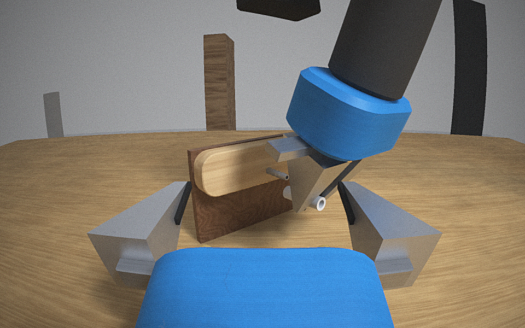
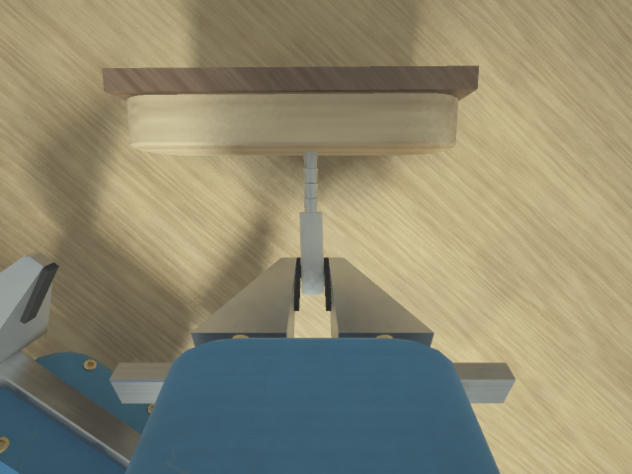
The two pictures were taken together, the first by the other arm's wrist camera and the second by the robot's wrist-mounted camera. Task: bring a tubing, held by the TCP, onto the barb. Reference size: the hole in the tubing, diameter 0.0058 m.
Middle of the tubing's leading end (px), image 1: [287, 191]
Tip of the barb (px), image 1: [287, 177]
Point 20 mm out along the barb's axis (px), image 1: [307, 184]
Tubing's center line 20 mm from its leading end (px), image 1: [307, 199]
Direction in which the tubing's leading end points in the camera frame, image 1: [-0.65, -0.18, 0.74]
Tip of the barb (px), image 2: [310, 212]
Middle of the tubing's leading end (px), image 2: [310, 212]
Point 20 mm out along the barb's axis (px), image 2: [310, 266]
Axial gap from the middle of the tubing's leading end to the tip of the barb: 0.6 mm
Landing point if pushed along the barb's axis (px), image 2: [310, 210]
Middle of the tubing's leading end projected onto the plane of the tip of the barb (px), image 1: [286, 191]

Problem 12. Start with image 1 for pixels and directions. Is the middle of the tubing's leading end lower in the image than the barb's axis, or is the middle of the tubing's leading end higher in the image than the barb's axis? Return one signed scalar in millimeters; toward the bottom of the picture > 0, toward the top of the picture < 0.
9.8

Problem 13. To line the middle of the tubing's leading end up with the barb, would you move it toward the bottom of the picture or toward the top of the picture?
Up

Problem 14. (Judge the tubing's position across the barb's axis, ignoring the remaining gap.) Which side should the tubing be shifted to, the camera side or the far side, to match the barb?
The camera side, 5.3 mm.

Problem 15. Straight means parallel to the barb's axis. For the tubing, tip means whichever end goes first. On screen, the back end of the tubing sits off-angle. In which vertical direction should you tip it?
Down

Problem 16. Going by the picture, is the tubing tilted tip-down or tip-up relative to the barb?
tip-down

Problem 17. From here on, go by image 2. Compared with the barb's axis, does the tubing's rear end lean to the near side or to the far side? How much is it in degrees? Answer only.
2° to the near side
